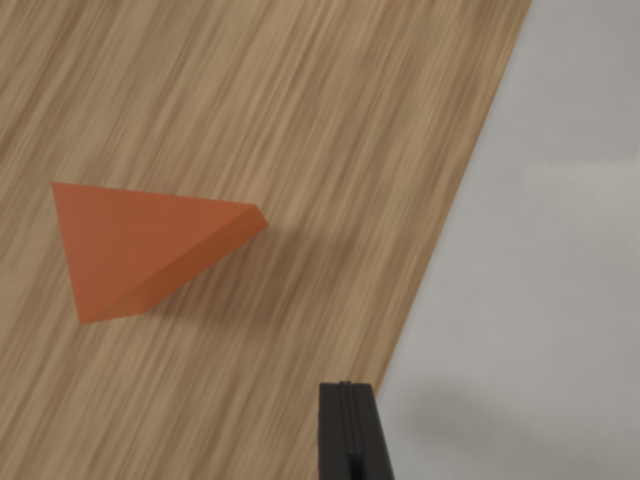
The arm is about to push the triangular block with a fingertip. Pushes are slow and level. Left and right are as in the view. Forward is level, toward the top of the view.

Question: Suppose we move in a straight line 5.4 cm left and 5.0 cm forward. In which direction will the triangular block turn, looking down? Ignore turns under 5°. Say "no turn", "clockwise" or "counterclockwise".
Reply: counterclockwise

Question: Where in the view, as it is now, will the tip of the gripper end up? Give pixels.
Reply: (144, 218)
